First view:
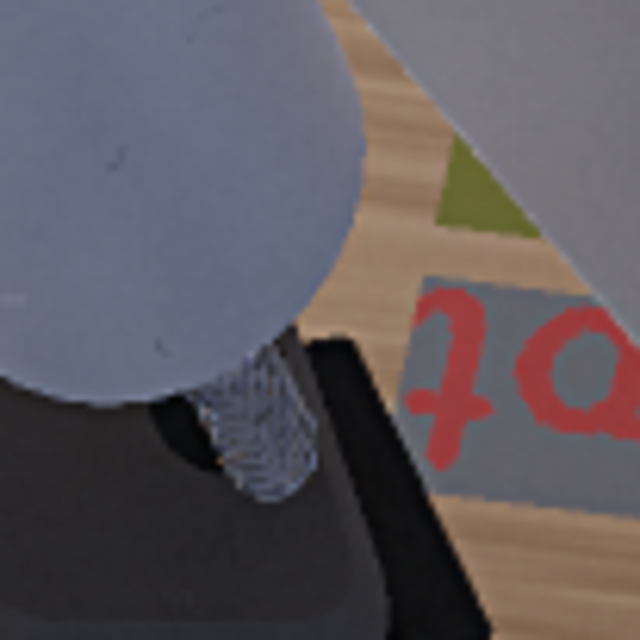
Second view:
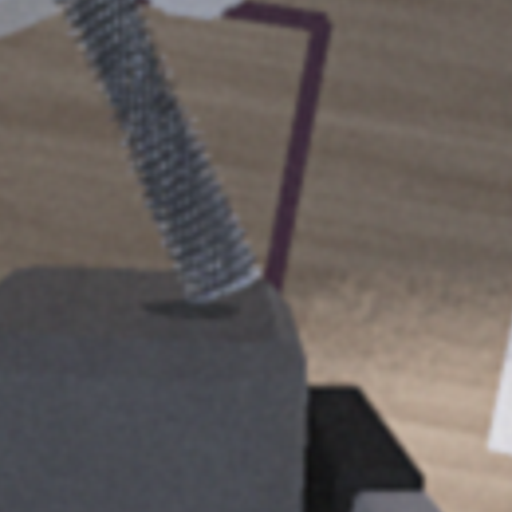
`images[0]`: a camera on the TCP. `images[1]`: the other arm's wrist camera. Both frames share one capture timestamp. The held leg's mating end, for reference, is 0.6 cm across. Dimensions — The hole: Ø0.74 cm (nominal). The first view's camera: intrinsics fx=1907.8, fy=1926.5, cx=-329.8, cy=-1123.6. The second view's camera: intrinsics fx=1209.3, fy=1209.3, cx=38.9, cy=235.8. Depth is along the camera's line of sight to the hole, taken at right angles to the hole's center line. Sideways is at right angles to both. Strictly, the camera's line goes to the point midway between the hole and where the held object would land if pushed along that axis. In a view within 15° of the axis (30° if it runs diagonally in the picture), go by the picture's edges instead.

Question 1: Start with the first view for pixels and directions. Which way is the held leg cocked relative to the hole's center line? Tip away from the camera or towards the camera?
Away

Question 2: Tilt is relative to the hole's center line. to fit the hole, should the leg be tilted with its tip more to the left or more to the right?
left

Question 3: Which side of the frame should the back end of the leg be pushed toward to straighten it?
Right

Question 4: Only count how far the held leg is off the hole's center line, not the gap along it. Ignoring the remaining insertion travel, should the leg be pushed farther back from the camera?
Yes.
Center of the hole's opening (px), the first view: (209, 413)
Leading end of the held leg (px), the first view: (270, 447)
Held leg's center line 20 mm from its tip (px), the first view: (148, 197)
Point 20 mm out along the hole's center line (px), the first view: (232, 137)
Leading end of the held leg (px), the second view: (224, 287)
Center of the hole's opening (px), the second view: (192, 309)
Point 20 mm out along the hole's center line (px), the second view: (201, 38)
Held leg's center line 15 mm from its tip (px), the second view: (139, 93)
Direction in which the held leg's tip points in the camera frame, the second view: [0.41, 0.91, 0.08]
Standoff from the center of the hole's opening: 2.4 mm
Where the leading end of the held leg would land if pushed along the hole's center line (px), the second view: (223, 320)
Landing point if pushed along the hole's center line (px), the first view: (267, 480)

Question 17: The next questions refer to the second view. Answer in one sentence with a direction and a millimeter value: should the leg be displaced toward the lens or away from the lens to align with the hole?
It should be displaced 4.1 mm away from the lens.

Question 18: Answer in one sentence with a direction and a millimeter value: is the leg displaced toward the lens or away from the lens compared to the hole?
It is displaced 4.1 mm toward the lens.

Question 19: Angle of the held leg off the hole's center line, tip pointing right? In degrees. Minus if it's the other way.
25
